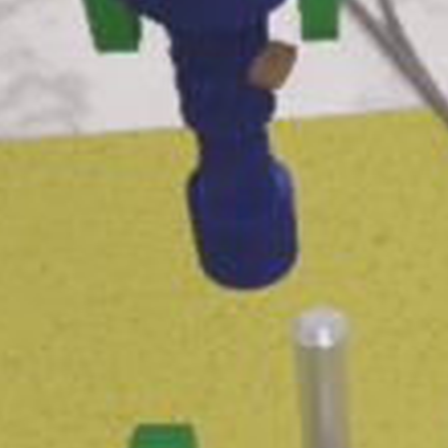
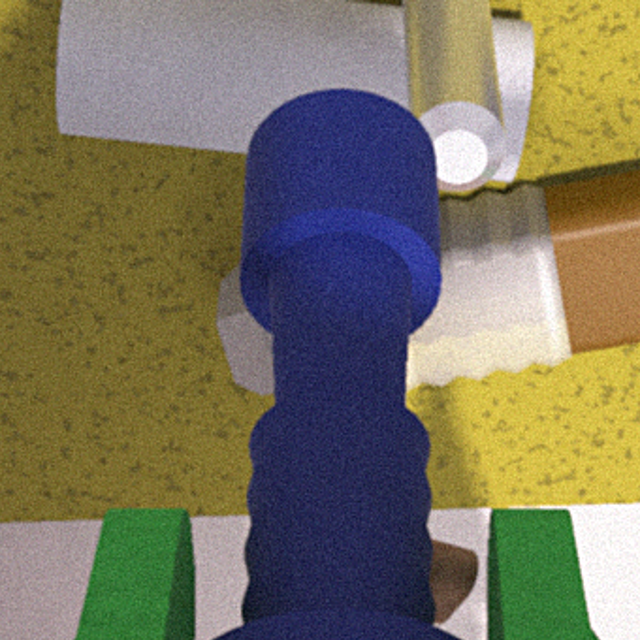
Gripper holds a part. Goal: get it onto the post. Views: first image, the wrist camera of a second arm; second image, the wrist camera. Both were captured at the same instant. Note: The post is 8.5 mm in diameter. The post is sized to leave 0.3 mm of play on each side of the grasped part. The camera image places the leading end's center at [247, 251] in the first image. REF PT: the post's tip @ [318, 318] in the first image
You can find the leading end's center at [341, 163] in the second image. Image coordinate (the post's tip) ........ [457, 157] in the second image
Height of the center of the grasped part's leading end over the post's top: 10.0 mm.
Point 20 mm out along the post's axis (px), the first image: [311, 213]
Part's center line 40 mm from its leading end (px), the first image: [219, 41]
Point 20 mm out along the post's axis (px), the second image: [467, 282]
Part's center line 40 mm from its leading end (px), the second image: [338, 568]
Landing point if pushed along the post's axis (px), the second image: [343, 105]
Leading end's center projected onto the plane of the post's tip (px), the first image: [254, 301]
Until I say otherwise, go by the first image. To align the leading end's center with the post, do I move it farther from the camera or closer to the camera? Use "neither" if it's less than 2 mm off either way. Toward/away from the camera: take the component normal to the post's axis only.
Closer
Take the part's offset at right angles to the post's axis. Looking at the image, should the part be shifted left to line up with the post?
No
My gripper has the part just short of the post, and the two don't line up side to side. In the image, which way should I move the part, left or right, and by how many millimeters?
Right, 9.5 mm
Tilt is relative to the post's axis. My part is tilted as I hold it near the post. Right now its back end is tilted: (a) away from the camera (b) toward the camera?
b
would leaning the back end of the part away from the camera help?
yes
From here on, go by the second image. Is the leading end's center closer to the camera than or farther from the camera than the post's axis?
Closer
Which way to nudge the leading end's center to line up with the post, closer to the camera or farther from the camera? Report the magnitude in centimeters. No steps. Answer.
Farther, 0.51 cm
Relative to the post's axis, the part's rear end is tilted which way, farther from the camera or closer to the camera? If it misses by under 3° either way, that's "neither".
Farther
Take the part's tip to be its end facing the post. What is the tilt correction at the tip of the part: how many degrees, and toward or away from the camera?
12° away from the camera
